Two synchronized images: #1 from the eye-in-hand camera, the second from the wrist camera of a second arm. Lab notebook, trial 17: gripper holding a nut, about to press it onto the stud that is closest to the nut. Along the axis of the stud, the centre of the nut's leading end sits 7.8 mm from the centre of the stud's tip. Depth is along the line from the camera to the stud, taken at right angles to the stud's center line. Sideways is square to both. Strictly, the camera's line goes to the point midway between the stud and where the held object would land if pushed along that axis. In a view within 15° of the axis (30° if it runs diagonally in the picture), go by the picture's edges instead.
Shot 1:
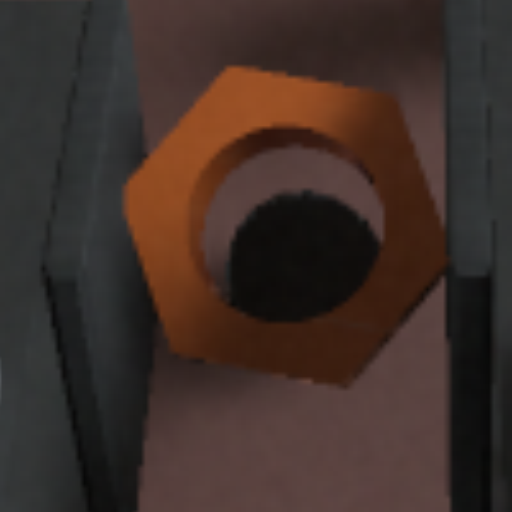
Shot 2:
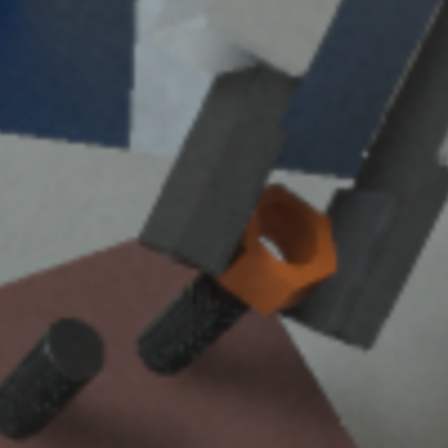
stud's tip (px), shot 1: (303, 268)
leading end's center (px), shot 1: (295, 238)
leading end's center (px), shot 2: (257, 264)
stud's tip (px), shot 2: (232, 284)
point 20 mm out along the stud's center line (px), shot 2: (302, 218)
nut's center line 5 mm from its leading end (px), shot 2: (275, 246)
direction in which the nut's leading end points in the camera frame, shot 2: [-0.45, 0.37, 0.81]
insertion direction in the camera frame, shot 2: [-0.44, 0.34, 0.83]
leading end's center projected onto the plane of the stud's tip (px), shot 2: (231, 288)
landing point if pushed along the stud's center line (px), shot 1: (303, 255)
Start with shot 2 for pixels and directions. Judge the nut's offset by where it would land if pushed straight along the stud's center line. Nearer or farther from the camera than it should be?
nearer
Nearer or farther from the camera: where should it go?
farther
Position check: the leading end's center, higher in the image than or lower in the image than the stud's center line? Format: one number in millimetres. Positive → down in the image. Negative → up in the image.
0.4
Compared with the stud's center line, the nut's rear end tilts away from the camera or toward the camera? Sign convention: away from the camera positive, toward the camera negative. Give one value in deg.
2
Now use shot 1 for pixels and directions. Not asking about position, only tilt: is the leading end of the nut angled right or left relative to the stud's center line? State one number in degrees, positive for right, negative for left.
0
